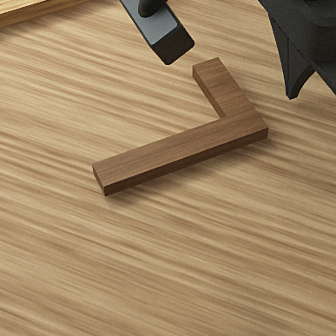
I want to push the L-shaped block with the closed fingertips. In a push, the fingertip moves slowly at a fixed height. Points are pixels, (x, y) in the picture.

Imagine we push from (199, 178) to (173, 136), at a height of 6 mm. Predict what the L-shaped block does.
It slides, and turns clockwise by about 15° (seen from above).
